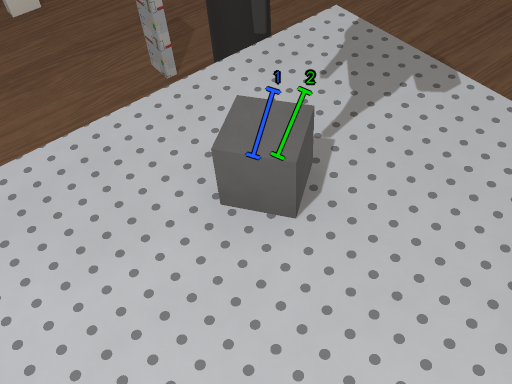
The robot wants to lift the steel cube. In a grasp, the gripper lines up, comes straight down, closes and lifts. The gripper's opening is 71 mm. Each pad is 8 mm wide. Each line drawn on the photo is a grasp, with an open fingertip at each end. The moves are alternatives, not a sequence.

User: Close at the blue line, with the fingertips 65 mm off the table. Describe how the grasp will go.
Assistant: The fingers miss it, and close on air.

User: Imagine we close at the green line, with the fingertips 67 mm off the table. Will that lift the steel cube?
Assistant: No
